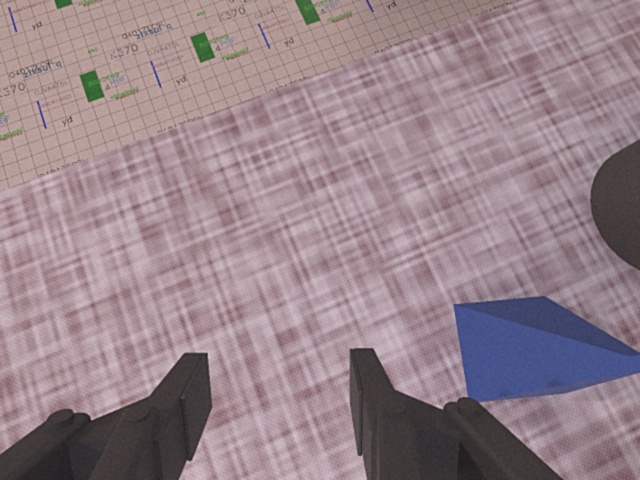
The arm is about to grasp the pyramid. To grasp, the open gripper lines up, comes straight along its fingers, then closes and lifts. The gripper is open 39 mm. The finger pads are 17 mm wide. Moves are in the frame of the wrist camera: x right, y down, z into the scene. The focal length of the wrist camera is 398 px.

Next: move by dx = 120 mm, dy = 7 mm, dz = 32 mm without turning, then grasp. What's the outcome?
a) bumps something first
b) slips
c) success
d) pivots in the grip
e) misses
c
